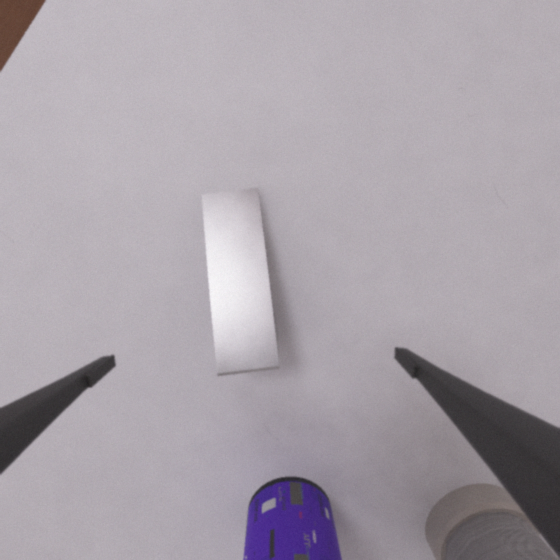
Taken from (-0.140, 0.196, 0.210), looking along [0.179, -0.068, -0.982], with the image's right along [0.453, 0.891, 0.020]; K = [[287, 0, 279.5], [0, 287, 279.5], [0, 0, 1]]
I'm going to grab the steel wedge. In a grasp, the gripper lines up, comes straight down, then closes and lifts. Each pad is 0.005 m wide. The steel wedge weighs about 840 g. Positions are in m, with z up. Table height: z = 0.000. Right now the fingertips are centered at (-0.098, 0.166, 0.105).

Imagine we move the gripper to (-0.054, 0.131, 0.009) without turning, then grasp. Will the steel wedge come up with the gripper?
No.

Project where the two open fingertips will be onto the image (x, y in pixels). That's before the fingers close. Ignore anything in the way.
(177, 368) and (321, 364)

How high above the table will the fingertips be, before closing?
0.009 m

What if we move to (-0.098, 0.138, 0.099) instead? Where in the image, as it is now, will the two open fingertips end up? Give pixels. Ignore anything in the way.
(65, 382) and (327, 375)

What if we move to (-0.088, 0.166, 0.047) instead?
(177, 328) and (360, 324)

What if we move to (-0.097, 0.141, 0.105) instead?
(61, 388) and (336, 380)

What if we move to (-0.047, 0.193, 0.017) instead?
(252, 345) and (404, 341)

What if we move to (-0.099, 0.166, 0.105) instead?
(113, 357) and (392, 349)

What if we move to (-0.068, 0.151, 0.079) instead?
(151, 395) and (367, 389)

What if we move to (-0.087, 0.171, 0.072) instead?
(170, 343) and (383, 338)

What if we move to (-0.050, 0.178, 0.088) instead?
(212, 415) and (439, 408)
